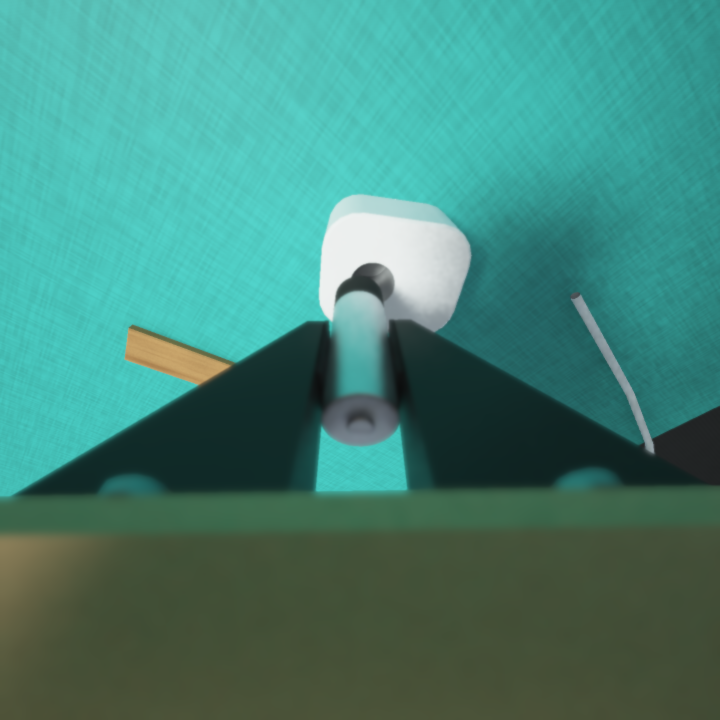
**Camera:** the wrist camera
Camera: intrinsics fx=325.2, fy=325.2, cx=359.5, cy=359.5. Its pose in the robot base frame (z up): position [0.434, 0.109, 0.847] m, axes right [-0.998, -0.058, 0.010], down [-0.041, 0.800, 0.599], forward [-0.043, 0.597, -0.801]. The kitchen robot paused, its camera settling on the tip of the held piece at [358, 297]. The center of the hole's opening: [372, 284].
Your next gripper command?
Shift the held piece 4.4 mm right. Then push it straight in.
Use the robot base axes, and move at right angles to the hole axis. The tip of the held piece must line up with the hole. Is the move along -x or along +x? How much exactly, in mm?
-x, 4.4 mm
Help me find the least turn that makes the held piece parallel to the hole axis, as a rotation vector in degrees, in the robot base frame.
[1, 0, 0]
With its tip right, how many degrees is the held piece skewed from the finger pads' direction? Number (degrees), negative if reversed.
0
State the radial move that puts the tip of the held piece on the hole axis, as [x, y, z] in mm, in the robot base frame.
[-4.4, -0.4, 0.0]
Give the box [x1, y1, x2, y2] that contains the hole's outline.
[349, 262, 394, 305]
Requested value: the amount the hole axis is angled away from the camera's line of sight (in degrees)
24 deg
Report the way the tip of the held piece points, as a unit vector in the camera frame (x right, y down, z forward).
[-0.01, -0.61, 0.79]
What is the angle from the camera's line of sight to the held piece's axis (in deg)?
27 deg
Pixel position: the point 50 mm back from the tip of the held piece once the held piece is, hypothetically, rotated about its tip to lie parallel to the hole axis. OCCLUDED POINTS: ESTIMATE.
[360, 420]
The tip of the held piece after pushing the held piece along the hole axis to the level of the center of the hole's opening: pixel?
[358, 285]
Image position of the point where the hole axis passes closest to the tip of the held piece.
[373, 297]
